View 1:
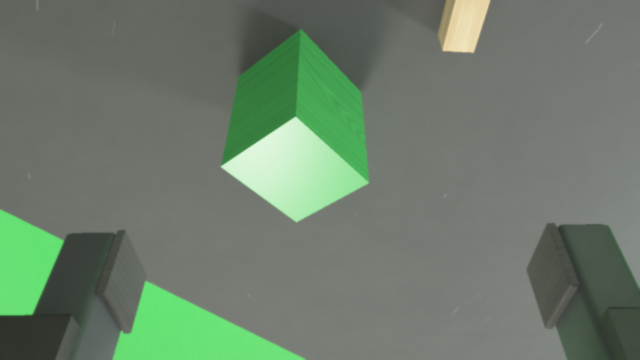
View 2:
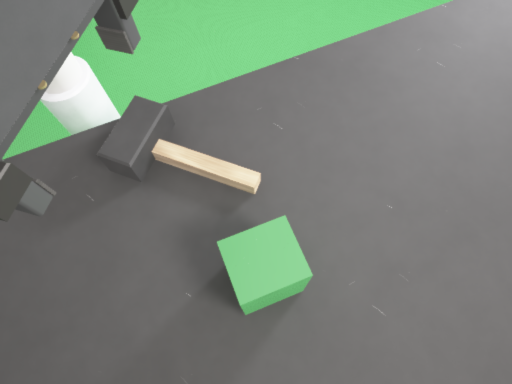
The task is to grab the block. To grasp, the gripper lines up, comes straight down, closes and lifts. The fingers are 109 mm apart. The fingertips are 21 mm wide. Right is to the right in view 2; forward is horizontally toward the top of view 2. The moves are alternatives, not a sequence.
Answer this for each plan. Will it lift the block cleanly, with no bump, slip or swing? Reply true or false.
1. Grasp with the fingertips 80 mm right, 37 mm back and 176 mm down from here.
false
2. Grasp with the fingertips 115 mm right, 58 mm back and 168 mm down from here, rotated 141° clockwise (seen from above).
true
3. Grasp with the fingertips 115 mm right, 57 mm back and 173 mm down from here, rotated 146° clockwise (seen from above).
true
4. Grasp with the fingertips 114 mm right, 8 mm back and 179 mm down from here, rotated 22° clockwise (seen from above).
false
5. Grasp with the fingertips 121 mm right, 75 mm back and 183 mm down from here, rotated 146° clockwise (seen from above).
true
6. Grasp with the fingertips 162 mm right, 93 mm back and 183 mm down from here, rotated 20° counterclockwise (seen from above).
false
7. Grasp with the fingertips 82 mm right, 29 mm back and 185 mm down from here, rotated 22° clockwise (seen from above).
false
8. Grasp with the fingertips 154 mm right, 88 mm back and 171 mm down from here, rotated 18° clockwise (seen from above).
false
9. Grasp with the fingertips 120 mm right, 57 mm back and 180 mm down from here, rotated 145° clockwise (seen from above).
true
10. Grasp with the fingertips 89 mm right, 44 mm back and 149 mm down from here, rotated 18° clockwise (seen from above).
false
